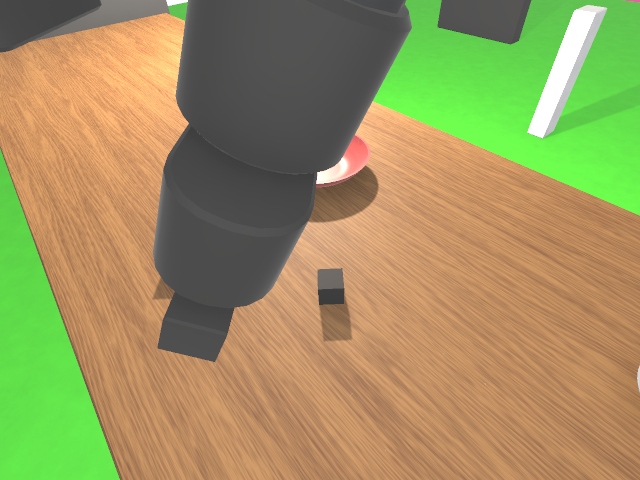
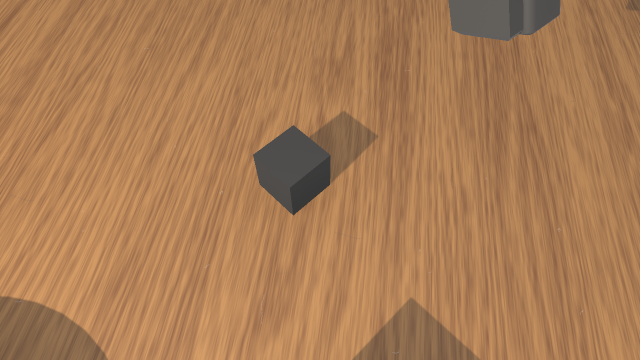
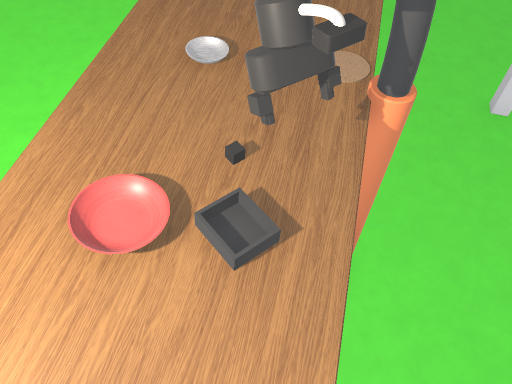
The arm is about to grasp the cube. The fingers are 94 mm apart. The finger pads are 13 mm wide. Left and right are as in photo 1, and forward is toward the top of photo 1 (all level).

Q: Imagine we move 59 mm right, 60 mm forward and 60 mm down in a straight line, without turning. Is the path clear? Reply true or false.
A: true
